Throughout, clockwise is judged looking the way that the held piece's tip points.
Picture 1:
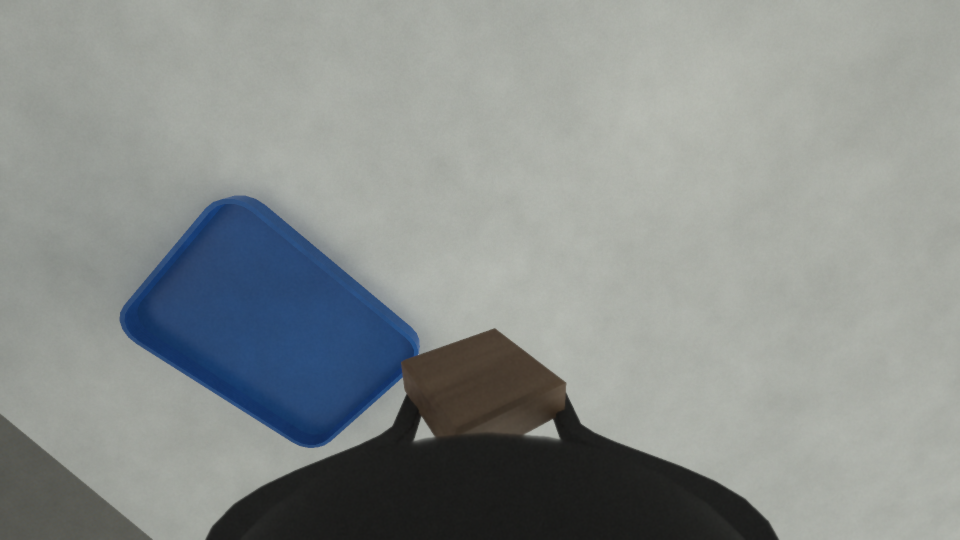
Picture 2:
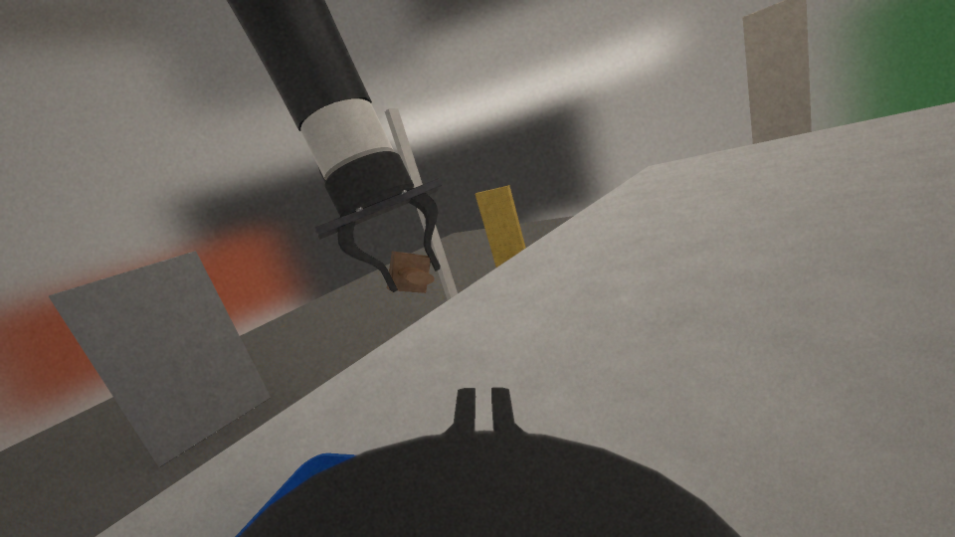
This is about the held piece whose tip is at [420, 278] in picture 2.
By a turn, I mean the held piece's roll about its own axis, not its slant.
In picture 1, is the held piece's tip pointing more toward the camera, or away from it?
away
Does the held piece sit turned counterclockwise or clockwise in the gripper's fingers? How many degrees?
32 deg counterclockwise
